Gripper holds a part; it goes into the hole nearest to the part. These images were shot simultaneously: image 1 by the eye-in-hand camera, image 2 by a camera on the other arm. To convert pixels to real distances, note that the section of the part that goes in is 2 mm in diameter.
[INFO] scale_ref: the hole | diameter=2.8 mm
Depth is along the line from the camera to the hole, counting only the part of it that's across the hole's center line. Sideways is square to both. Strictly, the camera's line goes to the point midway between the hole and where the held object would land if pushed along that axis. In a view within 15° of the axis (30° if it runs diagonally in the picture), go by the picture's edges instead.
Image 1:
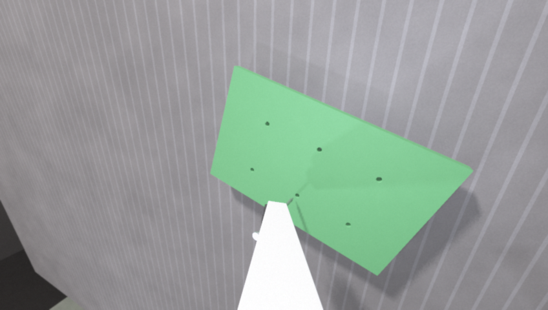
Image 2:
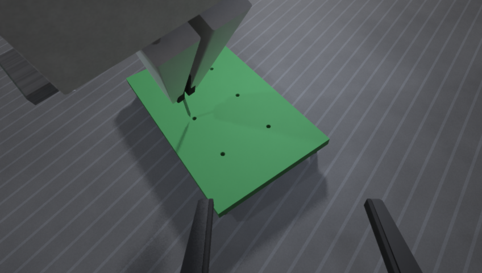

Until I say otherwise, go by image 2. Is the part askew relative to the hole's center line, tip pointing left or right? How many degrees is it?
right, 2°
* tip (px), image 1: (293, 197)
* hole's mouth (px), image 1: (297, 195)
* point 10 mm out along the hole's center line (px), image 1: (291, 203)
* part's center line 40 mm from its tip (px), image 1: (260, 232)
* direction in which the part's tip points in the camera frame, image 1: [0.49, -0.28, 0.82]
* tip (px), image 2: (190, 116)
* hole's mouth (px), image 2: (194, 118)
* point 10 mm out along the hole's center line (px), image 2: (191, 108)
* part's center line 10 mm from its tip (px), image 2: (186, 106)
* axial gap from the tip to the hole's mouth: 2 mm
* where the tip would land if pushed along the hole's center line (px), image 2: (190, 118)
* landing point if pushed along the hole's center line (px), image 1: (294, 196)
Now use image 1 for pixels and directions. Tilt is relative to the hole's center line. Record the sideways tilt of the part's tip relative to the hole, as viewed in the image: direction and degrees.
Right, 5°
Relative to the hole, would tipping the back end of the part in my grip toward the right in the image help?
Yes
